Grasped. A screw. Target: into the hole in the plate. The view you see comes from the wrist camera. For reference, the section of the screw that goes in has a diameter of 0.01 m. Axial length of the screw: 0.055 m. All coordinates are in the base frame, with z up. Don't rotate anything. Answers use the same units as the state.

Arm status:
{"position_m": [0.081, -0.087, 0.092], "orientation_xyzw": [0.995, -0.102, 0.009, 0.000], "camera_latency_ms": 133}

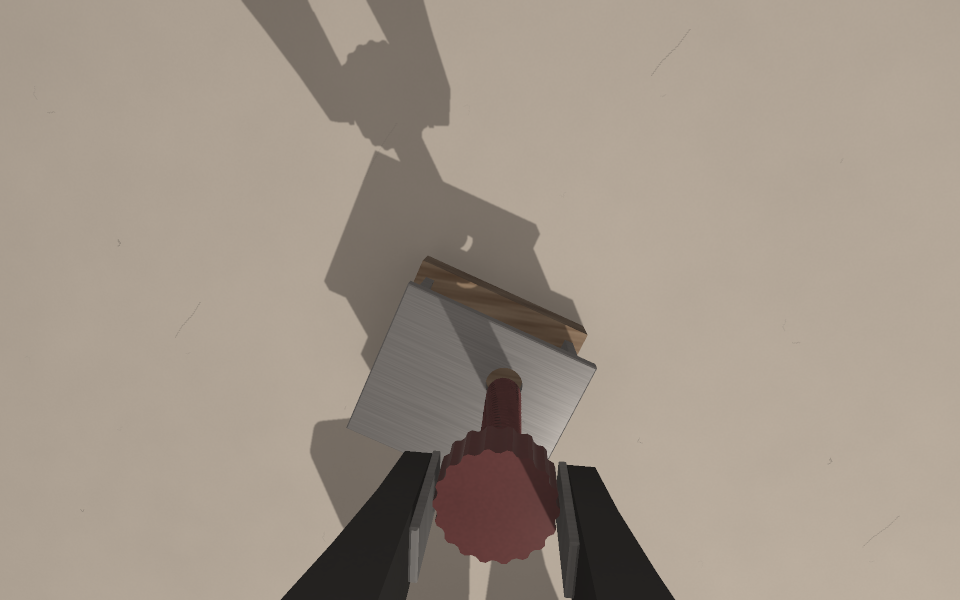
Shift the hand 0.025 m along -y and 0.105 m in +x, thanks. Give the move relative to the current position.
[0.105, -0.025, 0.000]
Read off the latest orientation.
[0.995, -0.102, 0.009, 0.000]
